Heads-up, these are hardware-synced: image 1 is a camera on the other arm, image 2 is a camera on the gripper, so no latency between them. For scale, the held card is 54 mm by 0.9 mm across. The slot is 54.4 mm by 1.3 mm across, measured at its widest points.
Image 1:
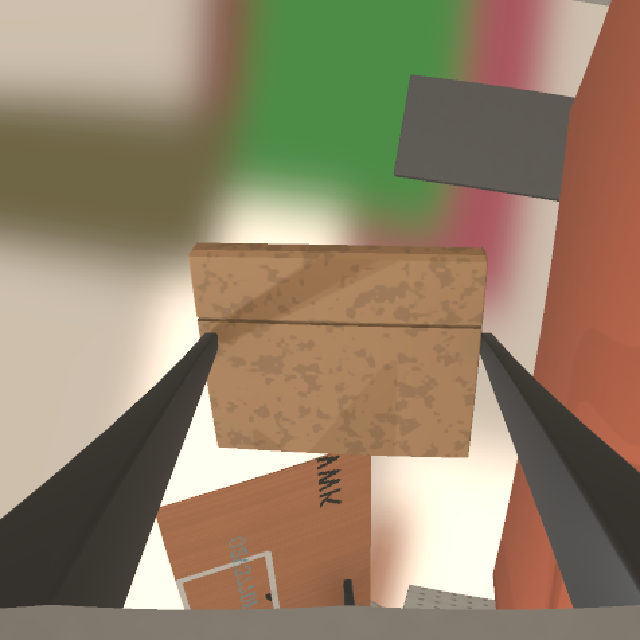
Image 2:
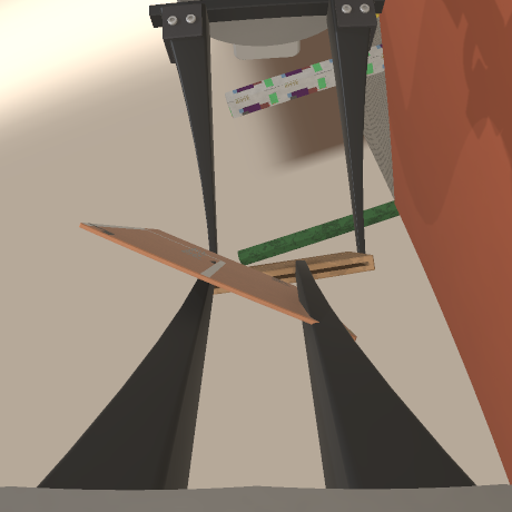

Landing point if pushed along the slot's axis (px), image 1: [264, 465]
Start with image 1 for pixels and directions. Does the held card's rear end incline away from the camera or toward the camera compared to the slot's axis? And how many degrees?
0 degrees
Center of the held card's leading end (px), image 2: [234, 262]
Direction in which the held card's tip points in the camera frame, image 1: [-0.02, -0.88, -0.47]
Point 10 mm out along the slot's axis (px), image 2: [290, 278]
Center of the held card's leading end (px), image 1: [266, 475]
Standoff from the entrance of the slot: 3.2 mm
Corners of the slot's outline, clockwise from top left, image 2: [209, 285], [365, 261], [366, 265], [210, 289]
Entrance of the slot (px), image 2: [288, 275]
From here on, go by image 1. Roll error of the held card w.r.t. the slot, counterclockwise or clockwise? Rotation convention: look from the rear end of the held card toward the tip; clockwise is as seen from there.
Clockwise
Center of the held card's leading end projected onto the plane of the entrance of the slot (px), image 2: [234, 262]
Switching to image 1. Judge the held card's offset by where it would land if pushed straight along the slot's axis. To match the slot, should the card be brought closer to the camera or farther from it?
Farther
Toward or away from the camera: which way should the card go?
Away from the camera
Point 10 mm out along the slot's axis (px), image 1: [343, 478]
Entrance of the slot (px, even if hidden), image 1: [342, 448]
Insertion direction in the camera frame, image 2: [0.00, 0.04, 1.00]
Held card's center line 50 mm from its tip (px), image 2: [226, 271]
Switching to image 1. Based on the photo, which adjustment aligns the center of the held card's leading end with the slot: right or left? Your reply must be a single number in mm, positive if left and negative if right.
-18.0
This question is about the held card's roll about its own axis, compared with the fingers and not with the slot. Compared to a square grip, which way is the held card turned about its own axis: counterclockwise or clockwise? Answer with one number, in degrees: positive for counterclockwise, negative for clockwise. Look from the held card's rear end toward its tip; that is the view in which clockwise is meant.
-23
